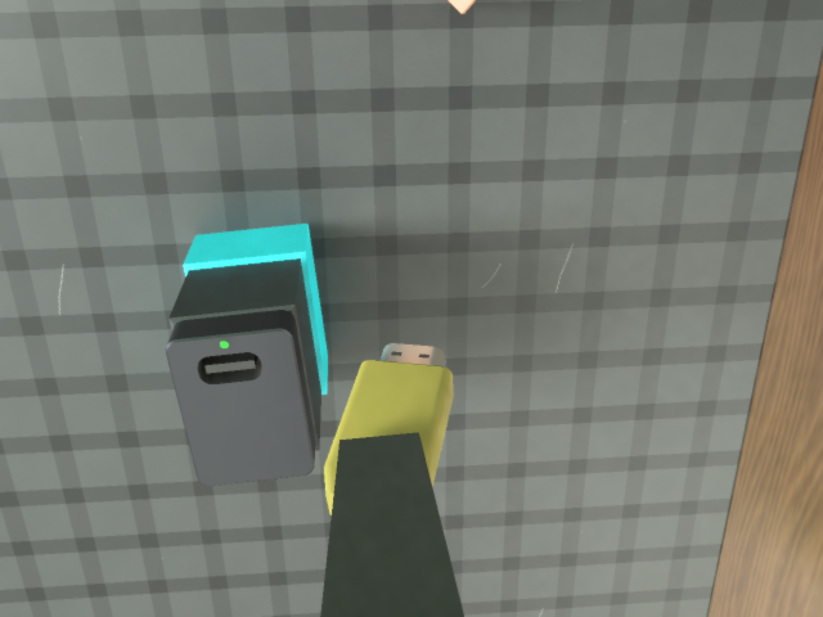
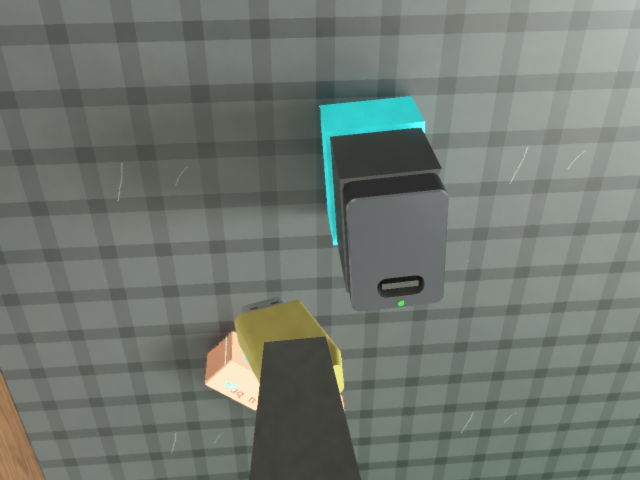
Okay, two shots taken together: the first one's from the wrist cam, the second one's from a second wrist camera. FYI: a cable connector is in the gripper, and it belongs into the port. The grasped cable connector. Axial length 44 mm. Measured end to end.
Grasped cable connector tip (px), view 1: [414, 355]
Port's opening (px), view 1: [229, 368]
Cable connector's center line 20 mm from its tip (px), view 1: [396, 418]
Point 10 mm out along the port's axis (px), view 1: [224, 391]
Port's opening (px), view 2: [400, 286]
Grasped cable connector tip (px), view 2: [262, 311]
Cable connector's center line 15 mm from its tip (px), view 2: [277, 333]
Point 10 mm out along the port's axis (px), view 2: [407, 307]
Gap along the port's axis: 4.0 mm
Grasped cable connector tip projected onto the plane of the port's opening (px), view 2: [262, 302]
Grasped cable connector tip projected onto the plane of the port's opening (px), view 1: [413, 347]
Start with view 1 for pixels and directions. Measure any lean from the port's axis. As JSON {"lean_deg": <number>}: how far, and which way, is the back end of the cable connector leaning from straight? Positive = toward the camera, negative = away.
{"lean_deg": -15}
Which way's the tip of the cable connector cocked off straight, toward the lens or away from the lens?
Toward
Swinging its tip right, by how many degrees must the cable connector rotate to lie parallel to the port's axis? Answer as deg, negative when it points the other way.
-15
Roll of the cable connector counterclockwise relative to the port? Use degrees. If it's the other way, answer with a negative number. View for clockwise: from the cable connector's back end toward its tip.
-1
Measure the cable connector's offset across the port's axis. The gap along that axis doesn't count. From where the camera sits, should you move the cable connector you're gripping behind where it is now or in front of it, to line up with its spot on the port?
Behind
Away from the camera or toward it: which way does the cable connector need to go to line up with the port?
away
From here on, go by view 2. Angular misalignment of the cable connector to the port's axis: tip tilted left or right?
Left
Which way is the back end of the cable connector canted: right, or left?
It's canted right.
